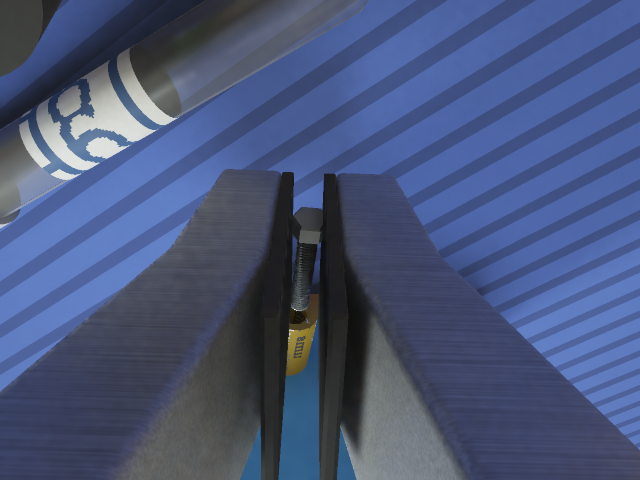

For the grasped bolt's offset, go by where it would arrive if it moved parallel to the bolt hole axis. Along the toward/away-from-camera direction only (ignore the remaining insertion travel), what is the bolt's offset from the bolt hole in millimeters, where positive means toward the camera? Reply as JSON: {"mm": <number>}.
{"mm": 4}
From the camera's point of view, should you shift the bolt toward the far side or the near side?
The far side
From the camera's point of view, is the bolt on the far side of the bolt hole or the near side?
The near side
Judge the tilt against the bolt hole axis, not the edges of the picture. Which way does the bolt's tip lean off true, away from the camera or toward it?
Away
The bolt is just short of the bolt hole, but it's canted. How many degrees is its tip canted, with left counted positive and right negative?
-2°
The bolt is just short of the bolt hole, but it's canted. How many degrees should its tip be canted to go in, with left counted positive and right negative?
+2°
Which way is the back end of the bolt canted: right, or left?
It's canted left.
